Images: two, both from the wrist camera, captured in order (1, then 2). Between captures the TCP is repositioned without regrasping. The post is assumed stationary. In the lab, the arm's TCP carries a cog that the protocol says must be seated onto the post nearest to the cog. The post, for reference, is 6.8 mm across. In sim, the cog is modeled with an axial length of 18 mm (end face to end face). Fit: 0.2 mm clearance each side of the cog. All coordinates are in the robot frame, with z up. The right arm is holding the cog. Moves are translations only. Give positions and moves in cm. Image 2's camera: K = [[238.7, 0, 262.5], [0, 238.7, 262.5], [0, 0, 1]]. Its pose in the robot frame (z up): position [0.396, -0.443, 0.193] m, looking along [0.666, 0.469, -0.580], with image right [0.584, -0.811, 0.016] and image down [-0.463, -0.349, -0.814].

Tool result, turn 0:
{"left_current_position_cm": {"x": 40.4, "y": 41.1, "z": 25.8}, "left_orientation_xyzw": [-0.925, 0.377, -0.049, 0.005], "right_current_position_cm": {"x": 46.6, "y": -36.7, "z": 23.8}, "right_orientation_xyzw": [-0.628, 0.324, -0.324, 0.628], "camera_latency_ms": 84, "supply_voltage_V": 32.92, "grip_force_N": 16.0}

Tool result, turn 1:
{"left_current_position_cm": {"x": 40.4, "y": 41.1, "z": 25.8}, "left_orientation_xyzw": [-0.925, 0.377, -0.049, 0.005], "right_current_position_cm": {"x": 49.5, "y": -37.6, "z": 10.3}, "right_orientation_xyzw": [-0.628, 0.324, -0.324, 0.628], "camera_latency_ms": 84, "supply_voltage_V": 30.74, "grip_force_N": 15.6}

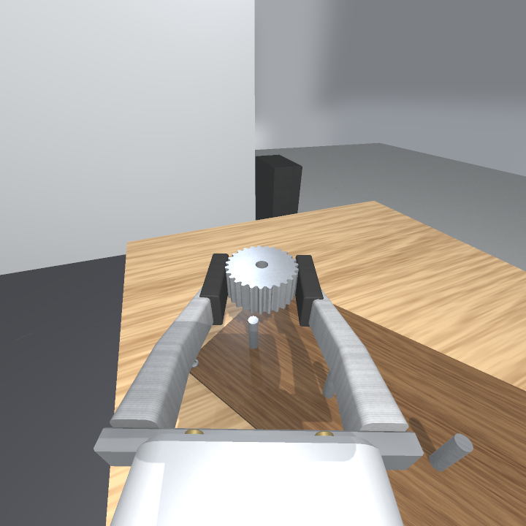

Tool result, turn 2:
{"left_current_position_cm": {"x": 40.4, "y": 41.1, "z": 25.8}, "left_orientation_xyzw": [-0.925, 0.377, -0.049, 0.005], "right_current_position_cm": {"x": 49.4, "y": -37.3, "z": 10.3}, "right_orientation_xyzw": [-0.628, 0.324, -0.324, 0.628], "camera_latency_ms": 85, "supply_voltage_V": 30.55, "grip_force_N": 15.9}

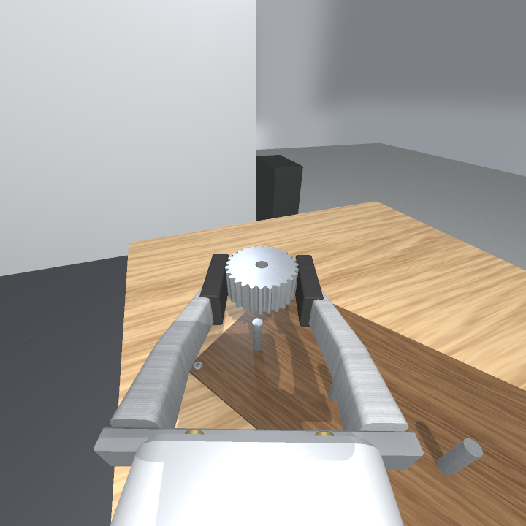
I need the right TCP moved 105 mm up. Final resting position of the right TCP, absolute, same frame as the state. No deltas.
{"x": 49.4, "y": -37.3, "z": 20.8}

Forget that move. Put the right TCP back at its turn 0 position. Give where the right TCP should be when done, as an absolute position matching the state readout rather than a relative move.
{"x": 46.6, "y": -36.7, "z": 23.8}
